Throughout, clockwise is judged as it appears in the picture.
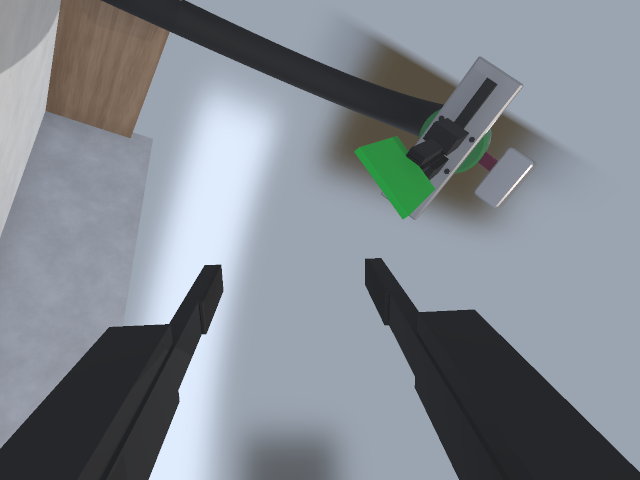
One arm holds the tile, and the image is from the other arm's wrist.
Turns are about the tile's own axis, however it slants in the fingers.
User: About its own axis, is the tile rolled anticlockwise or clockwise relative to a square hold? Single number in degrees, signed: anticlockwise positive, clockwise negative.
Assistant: -18
